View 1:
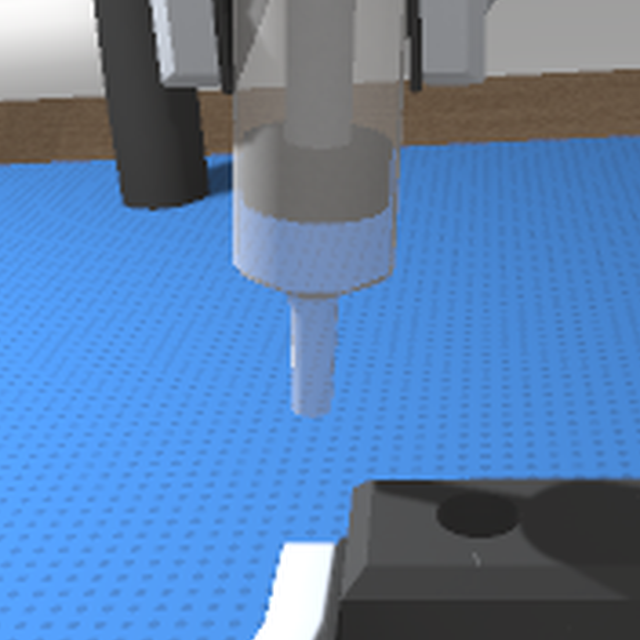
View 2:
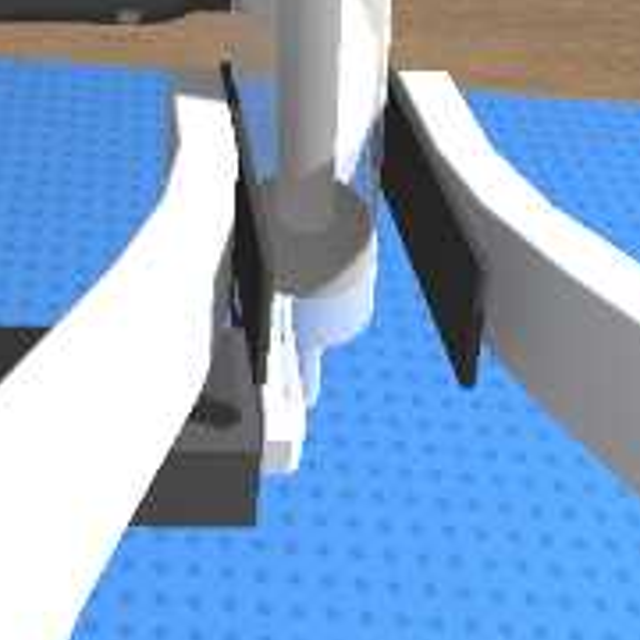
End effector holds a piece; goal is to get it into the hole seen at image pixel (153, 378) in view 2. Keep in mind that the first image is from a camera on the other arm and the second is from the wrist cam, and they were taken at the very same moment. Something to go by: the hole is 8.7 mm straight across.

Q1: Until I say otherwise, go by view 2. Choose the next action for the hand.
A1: Swing the piece's rear end 4° right, pivoting on its tip. Shift the piece 18.7 mm left and 6.4 mm away from the camera. Then guide it straight in.
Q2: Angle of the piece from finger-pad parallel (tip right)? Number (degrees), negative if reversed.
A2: 4
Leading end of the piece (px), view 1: x=312, y=408
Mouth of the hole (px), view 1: x=478, y=514
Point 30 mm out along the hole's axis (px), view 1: x=482, y=235
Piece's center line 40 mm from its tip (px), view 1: x=320, y=22
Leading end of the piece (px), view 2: x=300, y=395
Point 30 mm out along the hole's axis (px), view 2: x=160, y=203
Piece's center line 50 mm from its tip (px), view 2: x=308, y=57
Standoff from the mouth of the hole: 7.5 mm
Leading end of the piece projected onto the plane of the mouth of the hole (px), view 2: x=295, y=437
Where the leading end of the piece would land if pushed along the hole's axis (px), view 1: x=315, y=469
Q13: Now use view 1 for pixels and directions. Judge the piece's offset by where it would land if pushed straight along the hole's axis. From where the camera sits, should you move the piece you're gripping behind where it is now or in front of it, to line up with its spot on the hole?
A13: In front
